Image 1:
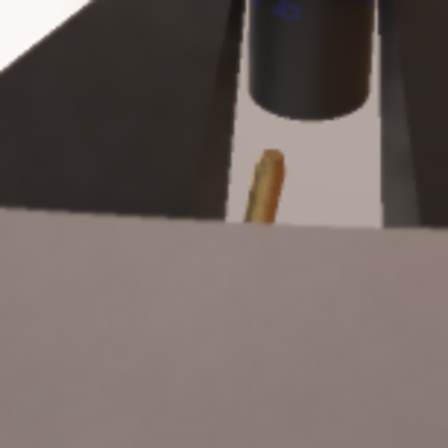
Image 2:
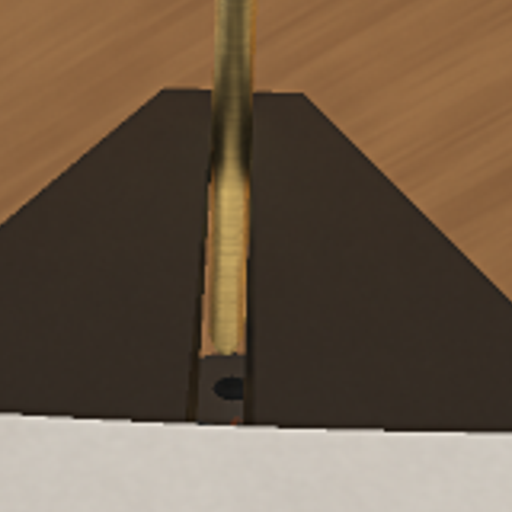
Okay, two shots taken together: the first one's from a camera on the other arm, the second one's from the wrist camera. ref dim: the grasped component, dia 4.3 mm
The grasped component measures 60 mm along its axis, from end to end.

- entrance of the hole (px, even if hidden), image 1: (308, 88)
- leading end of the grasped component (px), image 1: (273, 154)
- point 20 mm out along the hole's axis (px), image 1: (304, 208)
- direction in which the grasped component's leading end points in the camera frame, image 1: [0.21, -0.88, -0.42]
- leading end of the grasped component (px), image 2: (225, 347)
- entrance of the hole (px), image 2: (232, 388)
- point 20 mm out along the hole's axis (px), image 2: (237, 262)
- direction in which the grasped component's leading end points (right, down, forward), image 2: [-0.04, 0.80, 0.60]
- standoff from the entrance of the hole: 10.1 mm
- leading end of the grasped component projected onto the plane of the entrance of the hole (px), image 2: (223, 409)
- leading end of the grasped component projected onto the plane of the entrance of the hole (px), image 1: (274, 91)
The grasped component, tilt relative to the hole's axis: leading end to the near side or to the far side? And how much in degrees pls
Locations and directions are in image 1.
0 degrees
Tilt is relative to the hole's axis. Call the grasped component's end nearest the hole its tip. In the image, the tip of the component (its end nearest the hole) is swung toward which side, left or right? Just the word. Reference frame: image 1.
right
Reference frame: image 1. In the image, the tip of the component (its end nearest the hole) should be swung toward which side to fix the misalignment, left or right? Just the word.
left
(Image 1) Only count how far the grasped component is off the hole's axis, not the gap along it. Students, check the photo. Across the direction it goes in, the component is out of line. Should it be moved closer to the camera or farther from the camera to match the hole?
Farther
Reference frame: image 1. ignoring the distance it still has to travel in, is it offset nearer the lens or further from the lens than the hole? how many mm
nearer the lens, 1.1 mm
